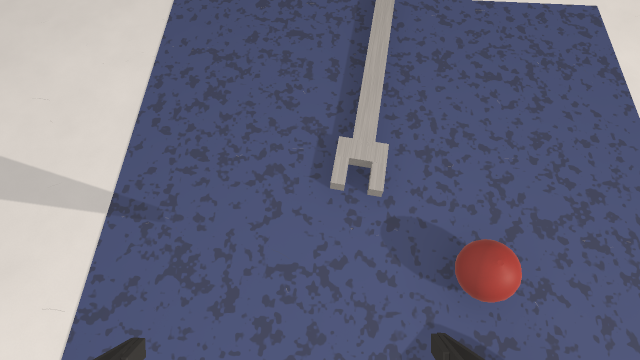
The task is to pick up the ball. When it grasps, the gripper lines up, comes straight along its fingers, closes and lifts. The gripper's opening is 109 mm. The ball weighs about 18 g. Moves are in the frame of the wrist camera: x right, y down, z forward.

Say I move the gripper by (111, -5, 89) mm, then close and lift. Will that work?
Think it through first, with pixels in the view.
Open fingertips: (393, 276) and (569, 273)
Their height above the table: 23 mm
Way in: clear.
The fingers overlap it by 14 mm from their tips.
Width at the pads: 35 mm
Once gripped, the pads press on it about 15° from head-on.
Weight: about 18 g
Center of mass: (487, 270)
The pads can hold that.
Answer: Yes

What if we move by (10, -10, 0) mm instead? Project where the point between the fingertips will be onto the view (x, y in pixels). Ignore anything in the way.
(314, 318)

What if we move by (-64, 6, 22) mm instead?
(146, 336)

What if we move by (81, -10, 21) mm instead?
(479, 302)

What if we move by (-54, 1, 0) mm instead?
(147, 347)

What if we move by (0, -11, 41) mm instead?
(295, 285)
